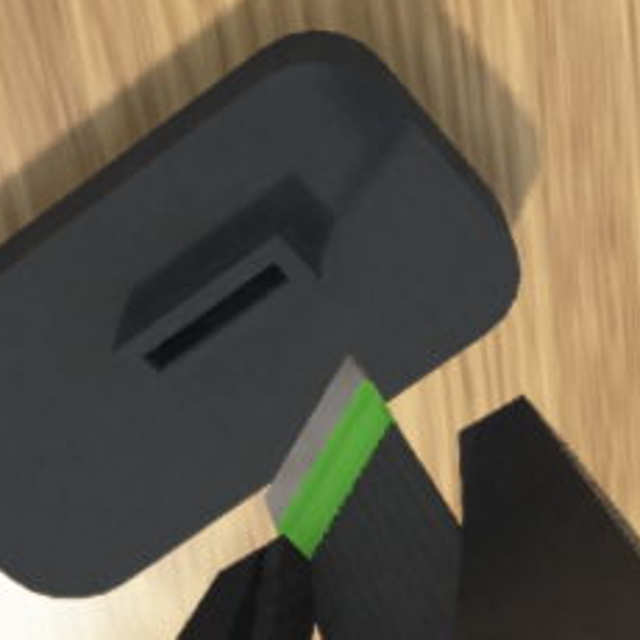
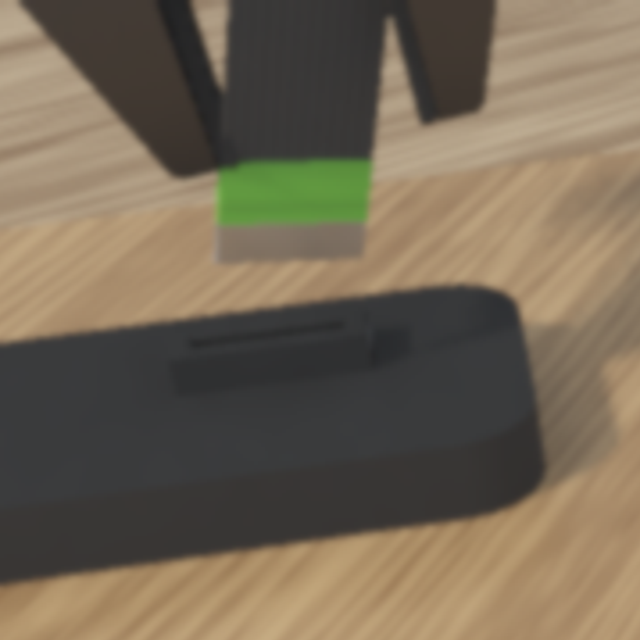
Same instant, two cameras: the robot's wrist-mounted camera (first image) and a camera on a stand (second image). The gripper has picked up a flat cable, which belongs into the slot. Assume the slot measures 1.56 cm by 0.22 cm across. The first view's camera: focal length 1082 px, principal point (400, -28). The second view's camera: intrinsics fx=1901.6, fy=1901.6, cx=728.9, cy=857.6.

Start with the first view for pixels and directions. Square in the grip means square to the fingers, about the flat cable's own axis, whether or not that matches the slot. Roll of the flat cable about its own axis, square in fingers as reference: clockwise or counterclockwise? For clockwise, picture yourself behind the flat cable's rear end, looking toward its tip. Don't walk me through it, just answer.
Counterclockwise
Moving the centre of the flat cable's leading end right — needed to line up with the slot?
No
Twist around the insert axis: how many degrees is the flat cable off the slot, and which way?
18°, counterclockwise
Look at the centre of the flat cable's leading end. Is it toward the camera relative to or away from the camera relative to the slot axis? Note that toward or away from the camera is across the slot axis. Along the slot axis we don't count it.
Away
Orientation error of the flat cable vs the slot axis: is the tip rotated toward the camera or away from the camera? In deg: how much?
Away, 6°
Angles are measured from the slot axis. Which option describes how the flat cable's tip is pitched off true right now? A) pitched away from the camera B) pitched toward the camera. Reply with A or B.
A
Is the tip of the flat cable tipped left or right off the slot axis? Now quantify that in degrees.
Left, 16°
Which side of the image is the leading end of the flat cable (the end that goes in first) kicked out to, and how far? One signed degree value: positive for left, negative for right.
16°
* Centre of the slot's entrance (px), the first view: (216, 318)
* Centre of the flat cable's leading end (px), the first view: (309, 427)
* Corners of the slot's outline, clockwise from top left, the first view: (144, 356), (273, 264), (288, 279), (160, 371)
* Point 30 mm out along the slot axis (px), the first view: (183, 587)
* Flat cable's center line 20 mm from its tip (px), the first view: (394, 595)
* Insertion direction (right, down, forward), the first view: [-0.09, -0.30, 0.95]
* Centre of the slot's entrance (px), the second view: (268, 332)
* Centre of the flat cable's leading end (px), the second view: (289, 259)
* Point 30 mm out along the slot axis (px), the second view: (194, 26)
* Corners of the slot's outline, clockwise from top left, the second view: (191, 337), (345, 317), (345, 326), (190, 347)
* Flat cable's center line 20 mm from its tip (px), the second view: (306, 53)
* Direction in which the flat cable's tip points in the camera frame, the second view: [-0.23, 0.68, 0.69]
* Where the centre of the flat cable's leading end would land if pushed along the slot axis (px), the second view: (313, 363)
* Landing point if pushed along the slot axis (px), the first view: (308, 348)
